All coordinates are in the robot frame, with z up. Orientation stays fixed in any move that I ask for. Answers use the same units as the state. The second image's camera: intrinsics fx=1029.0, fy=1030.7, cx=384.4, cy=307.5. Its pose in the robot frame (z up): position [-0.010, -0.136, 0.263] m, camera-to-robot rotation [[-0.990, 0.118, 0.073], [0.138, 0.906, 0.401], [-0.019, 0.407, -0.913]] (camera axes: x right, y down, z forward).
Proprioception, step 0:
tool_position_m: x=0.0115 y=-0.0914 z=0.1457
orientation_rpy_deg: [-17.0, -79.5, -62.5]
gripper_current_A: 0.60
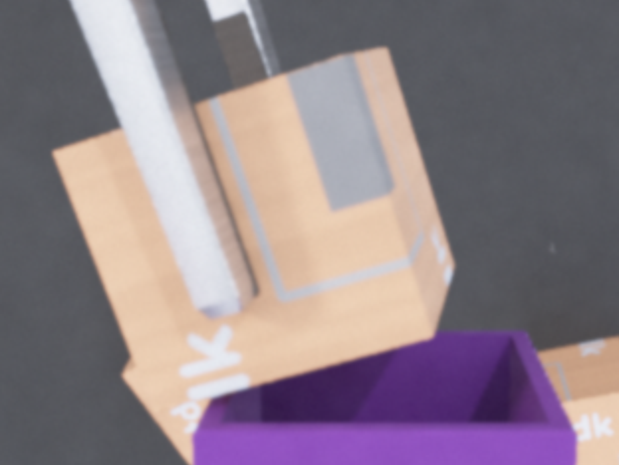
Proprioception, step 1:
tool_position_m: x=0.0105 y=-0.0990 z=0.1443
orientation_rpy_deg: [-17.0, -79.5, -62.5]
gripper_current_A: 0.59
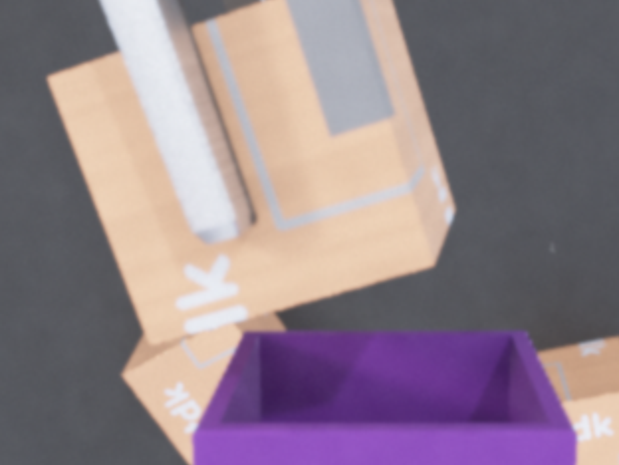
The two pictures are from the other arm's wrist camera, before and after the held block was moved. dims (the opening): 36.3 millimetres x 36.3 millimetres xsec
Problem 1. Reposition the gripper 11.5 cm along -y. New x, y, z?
x=0.0105 y=-0.2140 z=0.1443

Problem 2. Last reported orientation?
[-17.0, -79.5, -62.5]

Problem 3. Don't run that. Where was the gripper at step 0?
x=0.0115 y=-0.0914 z=0.1457
